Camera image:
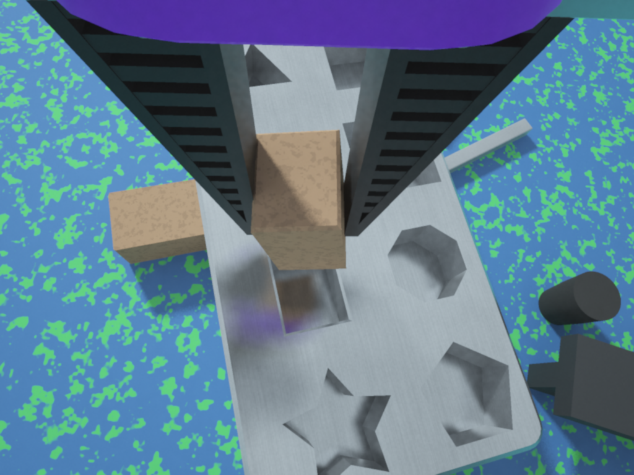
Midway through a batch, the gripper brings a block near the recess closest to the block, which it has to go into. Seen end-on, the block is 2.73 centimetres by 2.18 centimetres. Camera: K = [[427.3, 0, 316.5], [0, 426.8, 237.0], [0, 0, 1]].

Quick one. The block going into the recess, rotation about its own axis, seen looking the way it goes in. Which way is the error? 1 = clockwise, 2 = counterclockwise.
1

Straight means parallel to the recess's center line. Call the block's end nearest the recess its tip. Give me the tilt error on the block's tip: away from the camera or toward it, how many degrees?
Away from the camera, 4°

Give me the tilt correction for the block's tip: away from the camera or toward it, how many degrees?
Toward the camera, 4°

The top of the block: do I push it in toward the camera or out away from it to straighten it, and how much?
Out away from the camera, 4 degrees

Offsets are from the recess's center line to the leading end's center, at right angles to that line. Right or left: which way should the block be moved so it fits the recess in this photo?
right

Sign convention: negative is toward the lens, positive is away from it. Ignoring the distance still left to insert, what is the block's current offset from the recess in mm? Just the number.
13.7

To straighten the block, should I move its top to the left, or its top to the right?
Top to the right

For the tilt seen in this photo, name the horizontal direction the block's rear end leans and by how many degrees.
Left, 11°

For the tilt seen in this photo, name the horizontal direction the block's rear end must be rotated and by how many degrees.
Right, 11°
